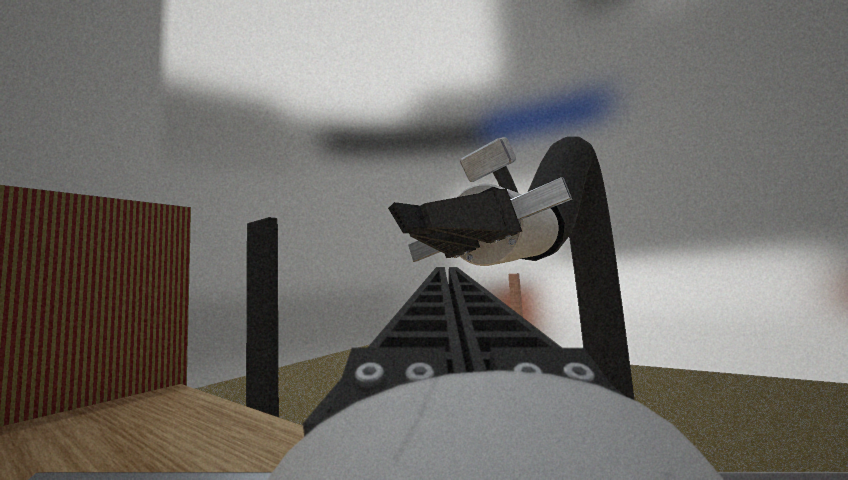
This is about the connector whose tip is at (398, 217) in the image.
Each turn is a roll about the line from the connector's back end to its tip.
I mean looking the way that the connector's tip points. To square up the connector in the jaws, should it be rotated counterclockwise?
yes
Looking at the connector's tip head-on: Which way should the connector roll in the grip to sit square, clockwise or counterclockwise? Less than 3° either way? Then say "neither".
clockwise
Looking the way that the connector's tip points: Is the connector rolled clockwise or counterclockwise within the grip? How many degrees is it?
clockwise, 15°
